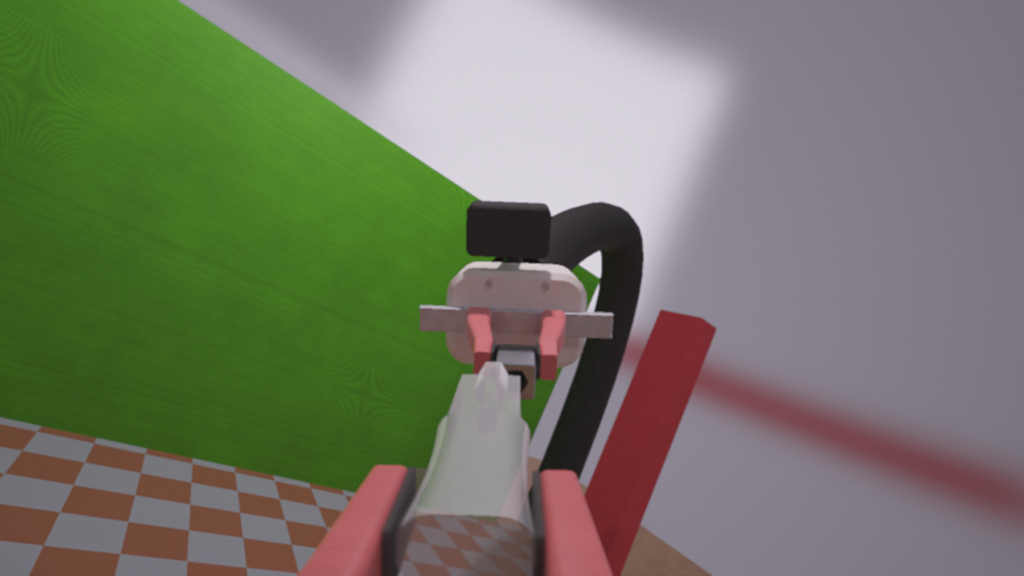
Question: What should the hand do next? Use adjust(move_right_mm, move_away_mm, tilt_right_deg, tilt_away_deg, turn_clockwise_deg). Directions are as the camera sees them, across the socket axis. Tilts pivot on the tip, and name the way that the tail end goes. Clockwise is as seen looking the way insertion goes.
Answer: adjust(8.1, 9.1, 0, 1, 1)
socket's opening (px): (515, 381)
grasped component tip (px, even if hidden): (493, 373)
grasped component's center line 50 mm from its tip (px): (483, 435)
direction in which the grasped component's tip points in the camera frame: [0.01, -0.12, 0.99]
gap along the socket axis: 19.7 mm
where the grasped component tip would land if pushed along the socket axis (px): (495, 357)
